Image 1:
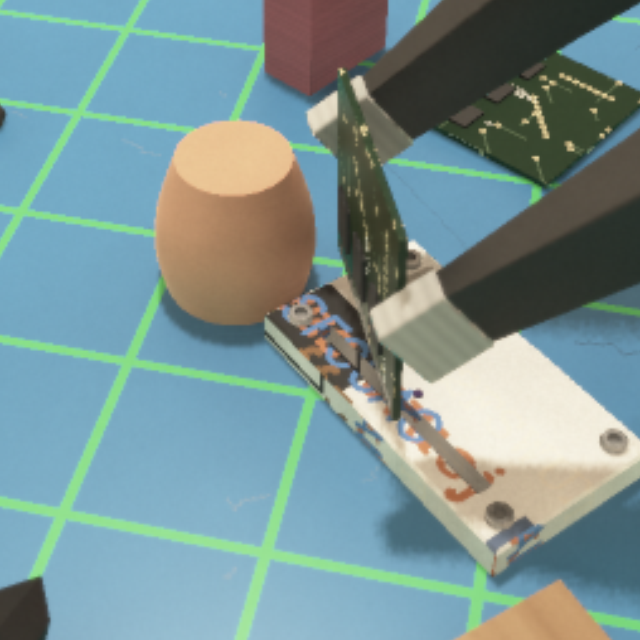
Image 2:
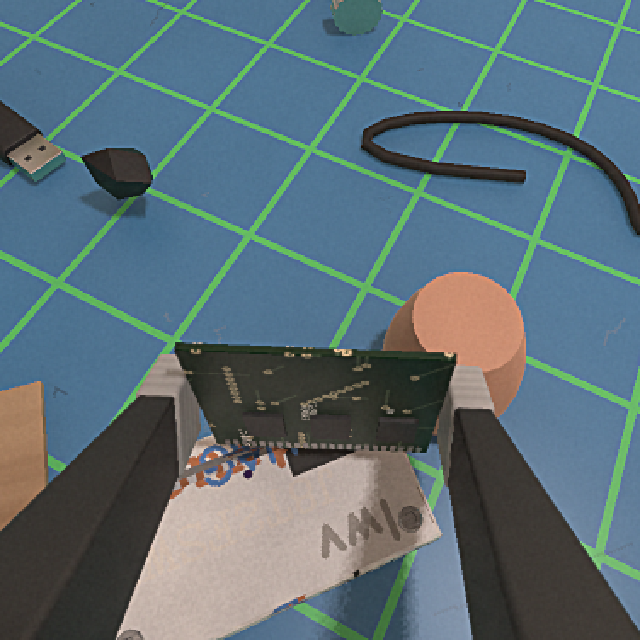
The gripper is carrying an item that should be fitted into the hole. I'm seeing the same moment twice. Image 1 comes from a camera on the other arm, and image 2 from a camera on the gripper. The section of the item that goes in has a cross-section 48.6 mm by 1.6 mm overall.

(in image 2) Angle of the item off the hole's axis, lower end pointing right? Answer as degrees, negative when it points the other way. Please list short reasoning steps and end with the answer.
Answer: Lower end at [322, 445]
30 mm back along its center line: [318, 395]
If it were straight, that would be at [322, 401]
The difference has a component of 2.3 px left
At about 5.13 px/mm, that's 2.3 / 5.13 = 0.4 mm
Its top leans asin(0.4 / 30) = 1° that way, so its lower end points right
Final answer: 1
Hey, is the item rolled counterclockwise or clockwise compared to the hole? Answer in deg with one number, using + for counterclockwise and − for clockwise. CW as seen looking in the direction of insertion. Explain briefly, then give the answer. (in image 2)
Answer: Across its lower end, its midline runs from [220, 441] to [424, 449]
Matched to the hole, that would run from [222, 485] to [414, 408]
So it's rolled about 24° clockwise
Final answer: -24
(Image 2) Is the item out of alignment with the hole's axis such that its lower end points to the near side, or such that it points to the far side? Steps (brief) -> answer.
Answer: If it were straight, the item would be seen about 16° from end-on
It's seen about 18° from end-on
Its top leans 18 - 16 = 2° to the far side, so its lower end points to the near side
Final answer: near side
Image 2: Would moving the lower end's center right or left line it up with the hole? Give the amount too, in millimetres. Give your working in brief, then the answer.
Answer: Lower end at [322, 445], hole at [242, 455]
Gap along the axis ≈ 2.9 mm
Pushed straight in, it lands at [322, 449]
Its miss has a component of 79.8 px right
Scale that way ≈ 4.3 px/mm
Offset = 79.8 / 4.3 = 18.6 mm
Final answer: left, 18.6 mm
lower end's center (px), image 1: [367, 328]
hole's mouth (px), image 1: [400, 404]
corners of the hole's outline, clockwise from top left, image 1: [317, 332], [330, 325], [492, 485], [477, 494]
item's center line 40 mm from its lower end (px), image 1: [369, 185]
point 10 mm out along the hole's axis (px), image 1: [403, 370]
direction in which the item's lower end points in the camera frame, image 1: [0.00, 0.74, 0.67]
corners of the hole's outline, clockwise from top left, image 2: [131, 490], [339, 409], [345, 423], [135, 506]
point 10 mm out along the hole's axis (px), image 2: [237, 443]
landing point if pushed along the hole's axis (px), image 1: [366, 338]
